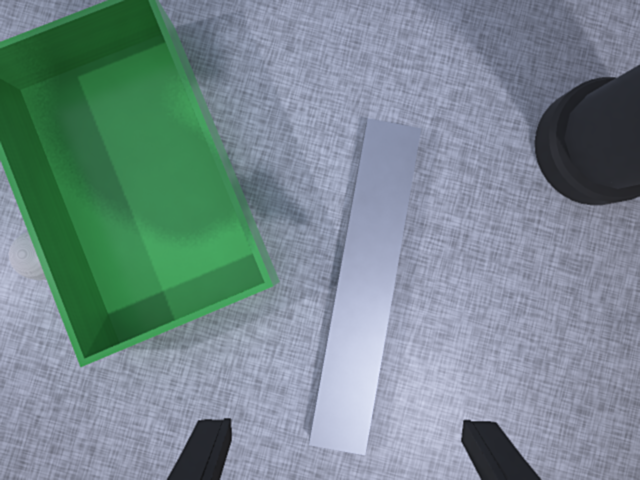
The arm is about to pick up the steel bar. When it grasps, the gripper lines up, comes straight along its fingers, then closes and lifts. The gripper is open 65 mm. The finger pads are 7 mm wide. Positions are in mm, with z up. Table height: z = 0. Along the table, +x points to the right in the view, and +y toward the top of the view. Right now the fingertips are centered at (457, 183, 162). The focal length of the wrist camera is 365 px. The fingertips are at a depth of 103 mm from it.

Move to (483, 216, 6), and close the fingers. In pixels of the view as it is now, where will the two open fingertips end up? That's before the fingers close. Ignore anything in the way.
(318, 279) and (409, 280)

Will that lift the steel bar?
Yes.

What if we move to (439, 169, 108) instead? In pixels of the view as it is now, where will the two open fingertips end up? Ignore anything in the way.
(218, 401) and (370, 402)
